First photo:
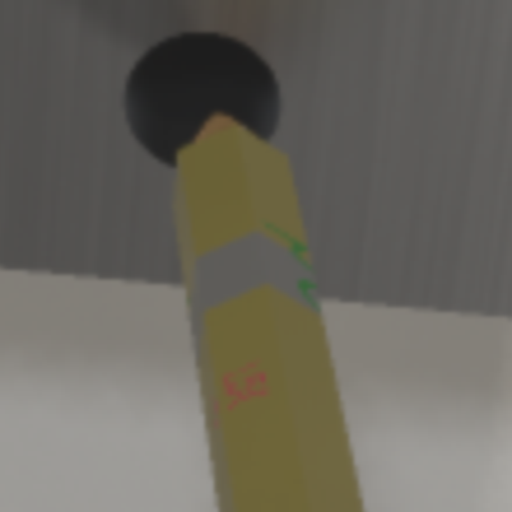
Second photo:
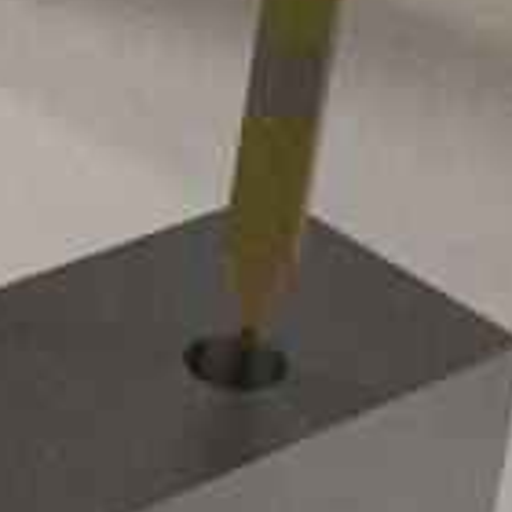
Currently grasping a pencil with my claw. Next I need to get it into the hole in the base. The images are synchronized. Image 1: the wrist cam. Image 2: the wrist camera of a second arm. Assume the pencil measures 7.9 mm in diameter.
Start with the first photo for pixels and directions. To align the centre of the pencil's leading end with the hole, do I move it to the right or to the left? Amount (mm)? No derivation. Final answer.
Left, 1.1 mm
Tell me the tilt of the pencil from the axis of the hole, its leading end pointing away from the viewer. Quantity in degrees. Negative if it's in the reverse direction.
3
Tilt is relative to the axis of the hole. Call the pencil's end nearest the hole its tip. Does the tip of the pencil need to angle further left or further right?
Further right
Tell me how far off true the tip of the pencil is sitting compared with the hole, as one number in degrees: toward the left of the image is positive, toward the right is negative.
6°
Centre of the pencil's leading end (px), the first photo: (218, 117)
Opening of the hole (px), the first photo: (202, 103)
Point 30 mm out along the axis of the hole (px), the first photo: (182, 332)
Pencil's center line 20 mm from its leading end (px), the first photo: (243, 254)
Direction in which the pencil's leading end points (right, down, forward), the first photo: [-0.13, -0.43, 0.89]
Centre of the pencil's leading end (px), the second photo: (246, 344)
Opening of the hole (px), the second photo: (235, 362)
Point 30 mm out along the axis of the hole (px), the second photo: (270, 83)
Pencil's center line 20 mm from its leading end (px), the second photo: (277, 152)
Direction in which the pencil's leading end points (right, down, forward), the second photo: [-0.15, 0.89, 0.43]
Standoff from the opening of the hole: 1.7 mm
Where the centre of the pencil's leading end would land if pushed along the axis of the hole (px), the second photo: (244, 359)
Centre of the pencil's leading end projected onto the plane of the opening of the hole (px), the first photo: (219, 105)
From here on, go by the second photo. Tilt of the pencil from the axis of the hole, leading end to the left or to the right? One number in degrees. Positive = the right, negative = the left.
-2
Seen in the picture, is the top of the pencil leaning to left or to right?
right
